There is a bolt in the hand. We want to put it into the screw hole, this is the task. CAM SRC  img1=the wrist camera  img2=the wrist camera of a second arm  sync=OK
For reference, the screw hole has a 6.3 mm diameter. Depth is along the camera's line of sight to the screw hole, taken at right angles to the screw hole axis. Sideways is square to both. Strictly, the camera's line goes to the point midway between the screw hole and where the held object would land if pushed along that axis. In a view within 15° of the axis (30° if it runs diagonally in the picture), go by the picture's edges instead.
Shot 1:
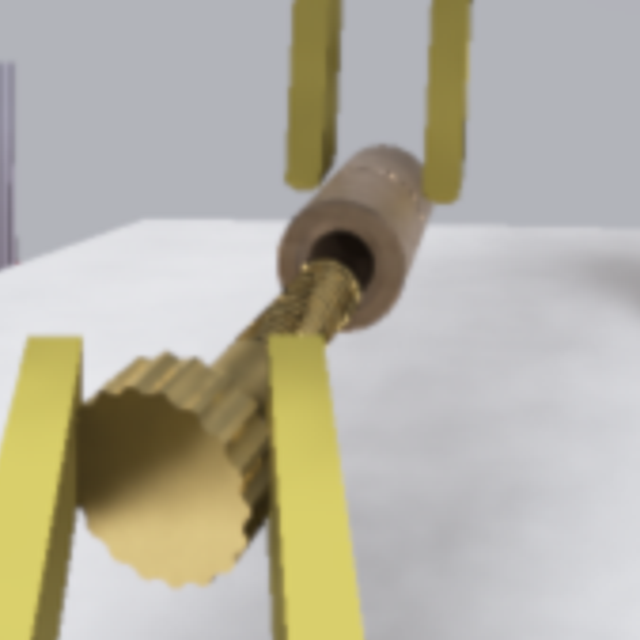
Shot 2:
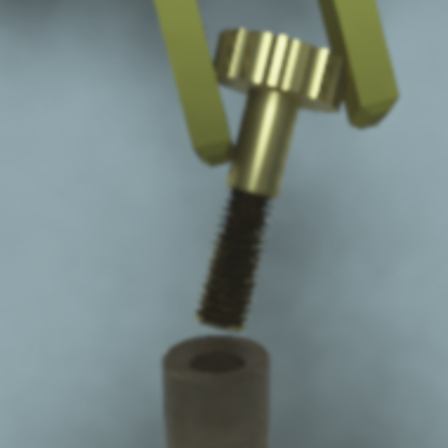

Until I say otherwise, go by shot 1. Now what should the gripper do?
Tilt the bolt's tail end 6° right and 18° closer to the camera, pivoting on its tip. Move the bolt 1 mm closer to the camera. Then slide it straight in.
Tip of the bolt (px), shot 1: (330, 289)
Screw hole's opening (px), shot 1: (339, 266)
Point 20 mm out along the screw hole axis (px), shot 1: (301, 327)
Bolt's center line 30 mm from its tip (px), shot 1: (155, 485)
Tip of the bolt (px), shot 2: (219, 324)
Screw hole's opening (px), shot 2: (216, 355)
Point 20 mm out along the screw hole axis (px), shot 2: (214, 175)
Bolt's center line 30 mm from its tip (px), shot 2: (285, 53)
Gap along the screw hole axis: 3 mm
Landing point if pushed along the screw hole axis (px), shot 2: (219, 350)
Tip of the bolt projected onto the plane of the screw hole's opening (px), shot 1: (335, 281)
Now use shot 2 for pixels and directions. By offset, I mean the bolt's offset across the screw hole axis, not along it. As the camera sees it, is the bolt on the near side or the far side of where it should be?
the far side
